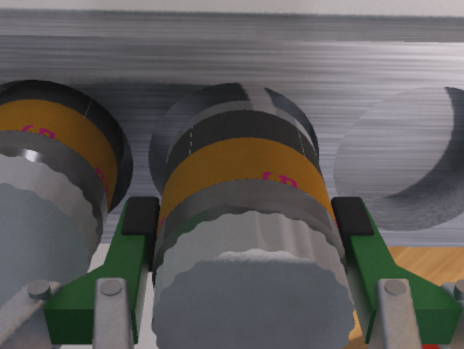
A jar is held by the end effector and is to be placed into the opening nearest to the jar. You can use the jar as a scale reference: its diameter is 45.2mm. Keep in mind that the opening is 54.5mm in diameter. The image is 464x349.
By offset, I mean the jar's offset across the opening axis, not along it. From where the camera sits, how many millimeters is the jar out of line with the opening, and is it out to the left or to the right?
2.2 mm, to the right
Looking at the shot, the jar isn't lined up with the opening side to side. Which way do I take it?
Left
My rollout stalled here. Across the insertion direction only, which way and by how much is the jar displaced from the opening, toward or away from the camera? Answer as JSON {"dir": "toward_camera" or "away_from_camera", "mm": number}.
{"dir": "toward_camera", "mm": 3.1}
